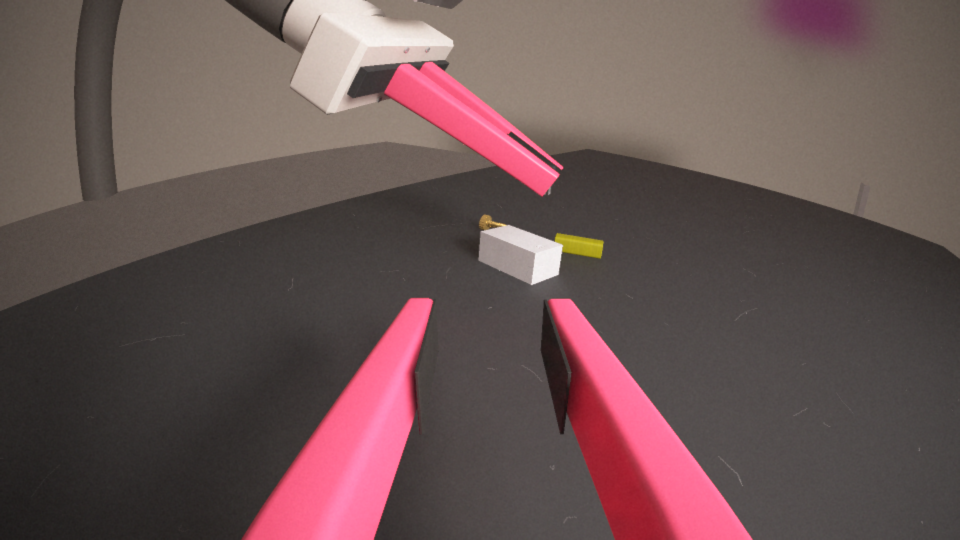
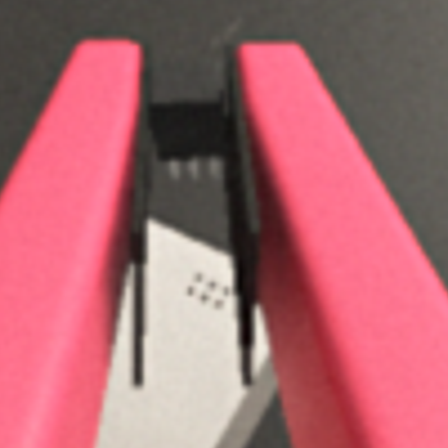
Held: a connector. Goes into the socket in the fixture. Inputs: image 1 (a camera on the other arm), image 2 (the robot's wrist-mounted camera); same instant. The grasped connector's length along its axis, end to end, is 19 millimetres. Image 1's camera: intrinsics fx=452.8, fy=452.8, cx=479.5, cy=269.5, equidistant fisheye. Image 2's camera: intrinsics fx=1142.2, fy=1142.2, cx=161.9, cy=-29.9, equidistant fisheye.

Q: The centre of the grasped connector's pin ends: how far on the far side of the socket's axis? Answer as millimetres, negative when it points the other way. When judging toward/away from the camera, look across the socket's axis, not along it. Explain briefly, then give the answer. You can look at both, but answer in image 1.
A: Image 1: tip at x=547, y=193, socket at x=539, y=246
Image 2: tip at x=195, y=165, socket at x=207, y=291
Let g be the gap along the axis, d the offset away from image 1's camera, and s the offset to the right in image 1
s ≈ 0.6 mm
In image 1 it looks 36.3 mm out along the axis: 0.94 g + 0.33 d = 36.3
In image 2 it looks 0.7 mm across the axis (right is positive): -1.0 d - 0.01 s = 0.7
Solving: g = 38.9 mm, d = -0.7 mm
=> -0.7
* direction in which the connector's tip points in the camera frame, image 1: [-0.07, 0.92, 0.39]
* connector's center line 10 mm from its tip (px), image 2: x=189, y=124
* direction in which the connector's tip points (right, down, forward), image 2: [0.09, 0.64, 0.76]
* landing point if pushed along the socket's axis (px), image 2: x=211, y=287
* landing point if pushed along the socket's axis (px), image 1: x=540, y=247
